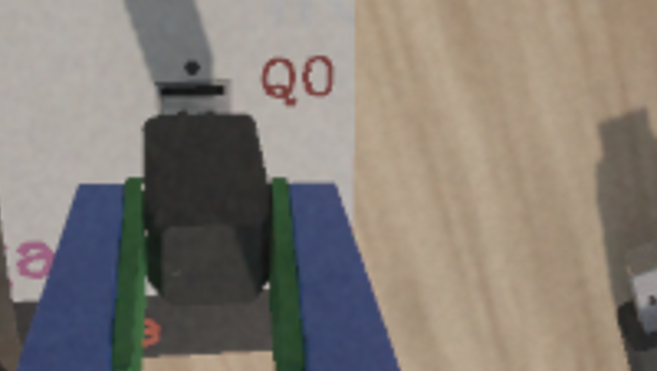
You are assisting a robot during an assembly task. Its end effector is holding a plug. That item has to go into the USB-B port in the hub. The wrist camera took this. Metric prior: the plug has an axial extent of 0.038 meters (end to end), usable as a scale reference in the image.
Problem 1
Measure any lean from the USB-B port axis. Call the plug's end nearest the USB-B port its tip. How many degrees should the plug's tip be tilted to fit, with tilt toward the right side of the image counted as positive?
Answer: 2°

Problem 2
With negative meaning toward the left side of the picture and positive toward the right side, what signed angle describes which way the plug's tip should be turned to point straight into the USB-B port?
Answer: +2°

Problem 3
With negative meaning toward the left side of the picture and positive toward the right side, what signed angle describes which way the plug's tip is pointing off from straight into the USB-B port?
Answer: -2°

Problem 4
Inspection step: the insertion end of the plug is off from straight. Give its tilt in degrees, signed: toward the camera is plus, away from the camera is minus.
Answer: -2°

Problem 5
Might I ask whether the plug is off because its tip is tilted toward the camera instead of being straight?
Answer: No

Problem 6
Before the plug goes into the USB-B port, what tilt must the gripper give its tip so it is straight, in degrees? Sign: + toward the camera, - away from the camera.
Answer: +2°
